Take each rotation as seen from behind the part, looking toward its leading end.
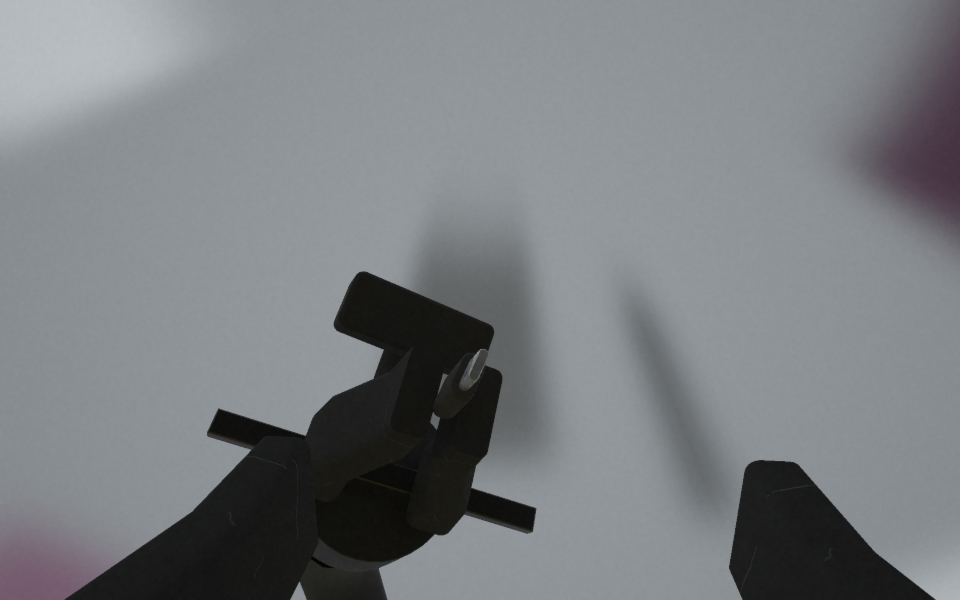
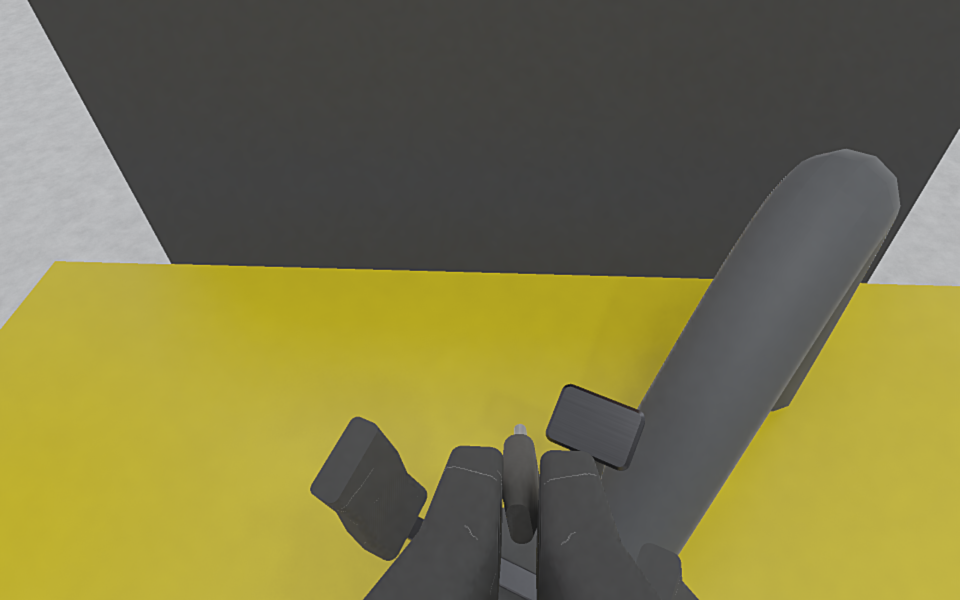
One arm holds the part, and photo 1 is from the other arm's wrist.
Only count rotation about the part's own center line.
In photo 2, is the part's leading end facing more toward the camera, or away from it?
Away
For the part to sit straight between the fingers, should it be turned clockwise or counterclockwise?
Clockwise
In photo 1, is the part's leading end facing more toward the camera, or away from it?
Toward
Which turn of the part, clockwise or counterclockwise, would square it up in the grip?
Clockwise
